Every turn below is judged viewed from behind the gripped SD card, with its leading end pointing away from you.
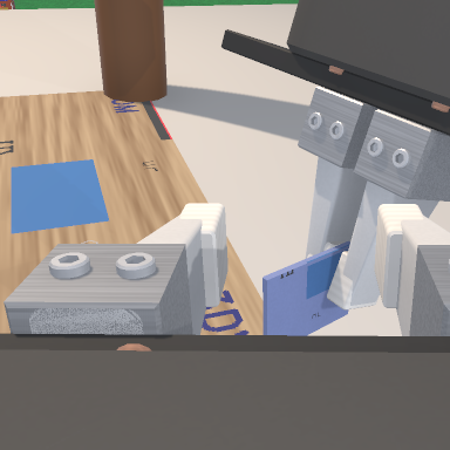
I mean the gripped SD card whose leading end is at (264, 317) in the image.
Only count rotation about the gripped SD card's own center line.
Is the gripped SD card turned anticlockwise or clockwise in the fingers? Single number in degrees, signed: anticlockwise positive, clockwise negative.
-5
